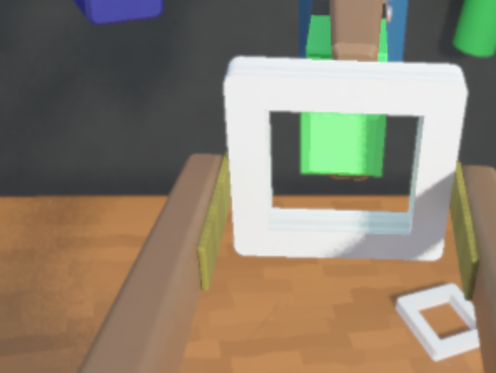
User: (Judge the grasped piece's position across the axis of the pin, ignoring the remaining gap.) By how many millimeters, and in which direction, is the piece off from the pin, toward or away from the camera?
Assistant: 3.1 mm toward the camera
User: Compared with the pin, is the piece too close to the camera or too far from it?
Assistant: Too close
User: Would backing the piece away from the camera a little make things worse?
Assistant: No
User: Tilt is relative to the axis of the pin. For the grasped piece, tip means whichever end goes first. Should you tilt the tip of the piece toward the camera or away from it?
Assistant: away
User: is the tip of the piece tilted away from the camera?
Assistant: no
